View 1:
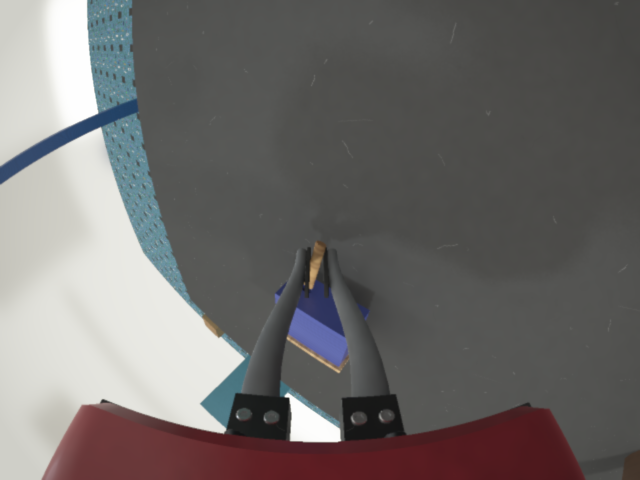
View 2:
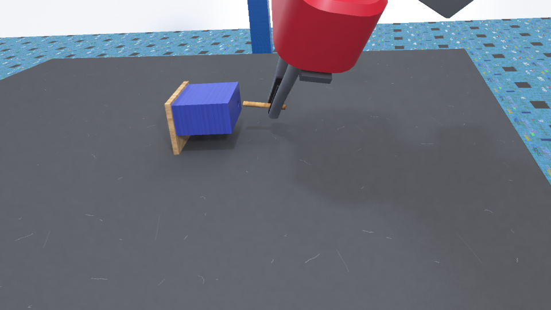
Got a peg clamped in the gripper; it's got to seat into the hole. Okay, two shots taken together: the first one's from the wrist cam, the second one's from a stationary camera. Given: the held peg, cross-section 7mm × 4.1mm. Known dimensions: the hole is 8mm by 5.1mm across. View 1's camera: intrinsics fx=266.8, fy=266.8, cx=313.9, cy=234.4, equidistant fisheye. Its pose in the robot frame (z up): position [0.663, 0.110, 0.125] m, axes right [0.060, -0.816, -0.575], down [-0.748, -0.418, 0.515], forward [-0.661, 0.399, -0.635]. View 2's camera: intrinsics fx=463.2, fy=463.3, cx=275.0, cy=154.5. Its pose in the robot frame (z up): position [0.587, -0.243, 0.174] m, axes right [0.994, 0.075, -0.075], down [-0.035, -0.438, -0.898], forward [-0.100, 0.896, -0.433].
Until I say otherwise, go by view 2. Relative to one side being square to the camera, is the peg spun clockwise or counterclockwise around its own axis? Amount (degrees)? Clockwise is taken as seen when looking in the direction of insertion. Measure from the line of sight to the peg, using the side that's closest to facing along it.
Unclear from this view: probably between 4° counterclockwise and 67° counterclockwise. I'd look again from closer, or from another side.

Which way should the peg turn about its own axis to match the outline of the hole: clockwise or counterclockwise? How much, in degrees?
Can't tell exactly from this view: probably between 25° clockwise and 3° counterclockwise. I'd look again from closer, or from another side.

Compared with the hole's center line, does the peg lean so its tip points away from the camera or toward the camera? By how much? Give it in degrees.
Away, 4°

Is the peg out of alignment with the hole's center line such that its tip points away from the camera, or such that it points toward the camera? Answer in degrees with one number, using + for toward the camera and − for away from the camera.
-4

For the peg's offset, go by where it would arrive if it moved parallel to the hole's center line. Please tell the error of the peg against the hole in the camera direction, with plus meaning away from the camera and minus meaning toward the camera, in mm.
-1.3 mm

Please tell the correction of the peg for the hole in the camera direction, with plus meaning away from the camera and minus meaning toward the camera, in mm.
+1.3 mm

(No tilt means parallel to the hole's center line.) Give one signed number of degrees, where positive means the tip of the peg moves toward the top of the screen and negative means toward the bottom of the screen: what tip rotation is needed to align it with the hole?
-7

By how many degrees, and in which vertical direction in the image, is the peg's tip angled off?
7° up

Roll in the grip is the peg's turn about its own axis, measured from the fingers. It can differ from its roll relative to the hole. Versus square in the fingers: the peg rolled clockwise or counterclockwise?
Clockwise
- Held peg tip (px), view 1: (308, 285)
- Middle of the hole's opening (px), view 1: (306, 289)
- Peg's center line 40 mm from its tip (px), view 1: (320, 244)
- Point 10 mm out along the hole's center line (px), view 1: (307, 280)
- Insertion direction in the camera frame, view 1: [-0.06, 0.75, 0.66]
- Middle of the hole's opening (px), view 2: (238, 103)
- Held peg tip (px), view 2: (243, 103)
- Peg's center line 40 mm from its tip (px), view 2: (284, 107)
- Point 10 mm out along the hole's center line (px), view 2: (248, 103)
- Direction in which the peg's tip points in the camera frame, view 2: [-0.98, -0.10, 0.15]
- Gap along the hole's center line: 5.2 mm
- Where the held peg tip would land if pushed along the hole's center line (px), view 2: (237, 103)
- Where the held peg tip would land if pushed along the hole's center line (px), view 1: (307, 290)
